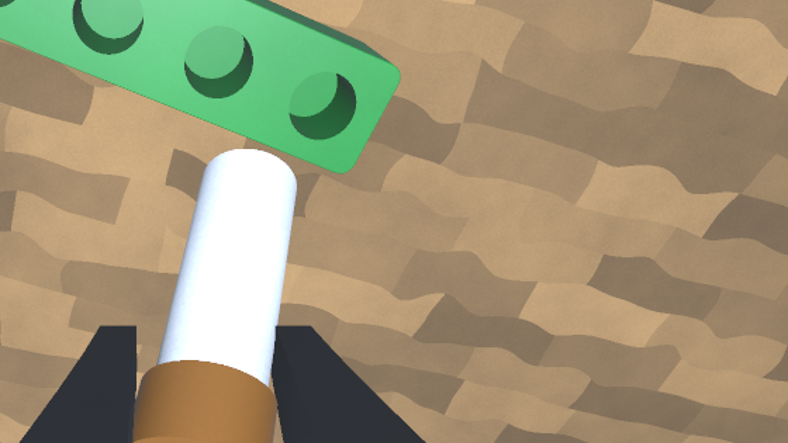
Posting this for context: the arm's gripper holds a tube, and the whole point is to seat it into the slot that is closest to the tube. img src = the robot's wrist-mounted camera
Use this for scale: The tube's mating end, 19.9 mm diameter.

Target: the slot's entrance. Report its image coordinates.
[218, 63]
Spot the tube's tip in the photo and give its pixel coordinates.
[249, 182]
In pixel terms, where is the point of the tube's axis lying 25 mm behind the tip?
[232, 273]
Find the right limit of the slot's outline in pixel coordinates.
[253, 63]
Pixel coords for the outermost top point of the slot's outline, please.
[220, 26]
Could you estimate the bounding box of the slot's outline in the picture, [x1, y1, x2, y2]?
[184, 26, 253, 98]
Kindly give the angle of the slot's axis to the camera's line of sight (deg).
11.7°
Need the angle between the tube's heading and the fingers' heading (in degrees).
27.8°
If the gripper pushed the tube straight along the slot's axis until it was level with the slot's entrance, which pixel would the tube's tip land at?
[218, 84]
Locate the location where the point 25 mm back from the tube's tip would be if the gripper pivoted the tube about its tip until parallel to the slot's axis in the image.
[264, 228]
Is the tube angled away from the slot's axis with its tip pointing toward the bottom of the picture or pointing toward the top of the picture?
Up
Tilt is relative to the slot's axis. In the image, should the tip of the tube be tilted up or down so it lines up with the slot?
down
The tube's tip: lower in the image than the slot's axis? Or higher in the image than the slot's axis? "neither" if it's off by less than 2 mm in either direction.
Lower
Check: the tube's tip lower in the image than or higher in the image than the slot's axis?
Lower
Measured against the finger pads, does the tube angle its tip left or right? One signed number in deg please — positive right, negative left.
11.8
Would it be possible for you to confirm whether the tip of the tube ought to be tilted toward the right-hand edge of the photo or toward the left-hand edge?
It ought to be tilted toward the left-hand edge.
